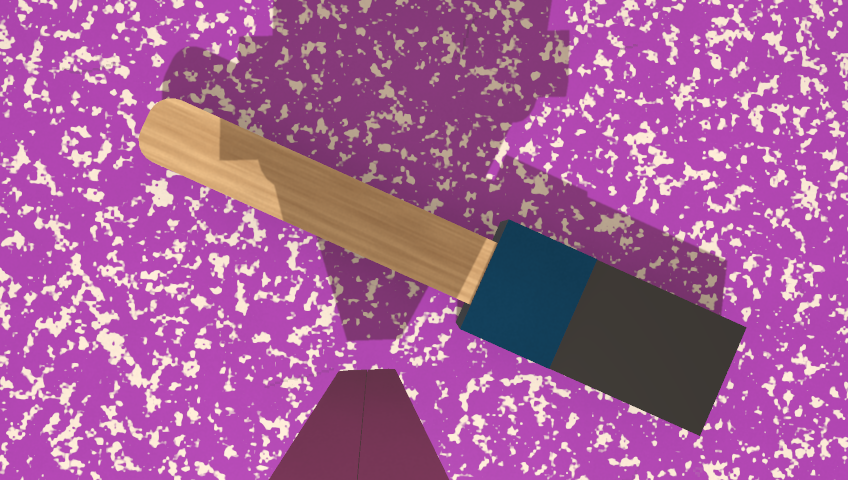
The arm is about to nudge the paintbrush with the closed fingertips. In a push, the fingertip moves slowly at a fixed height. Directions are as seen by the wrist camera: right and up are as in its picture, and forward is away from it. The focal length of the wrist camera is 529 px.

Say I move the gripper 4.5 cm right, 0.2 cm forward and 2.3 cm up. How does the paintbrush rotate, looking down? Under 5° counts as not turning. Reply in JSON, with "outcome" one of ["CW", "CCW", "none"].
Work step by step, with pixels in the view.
The push goes from (368, 377) to (533, 291).
In the view, it goes mostly right.
The center of mass is at (470, 268).
The push's line passes below the center of mass.
Pushing right, below the center of mass, turns it counterclockwise.
Answer: {"outcome": "CCW"}
